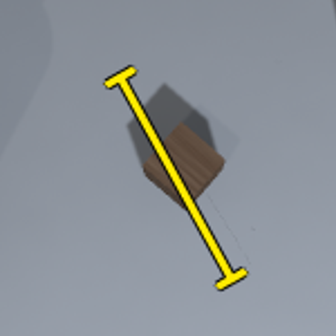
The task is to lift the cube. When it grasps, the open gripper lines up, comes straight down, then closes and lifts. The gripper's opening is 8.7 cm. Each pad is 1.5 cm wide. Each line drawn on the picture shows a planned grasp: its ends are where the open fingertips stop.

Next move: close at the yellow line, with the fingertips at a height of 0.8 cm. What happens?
It's held firmly, and lifts cleanly.
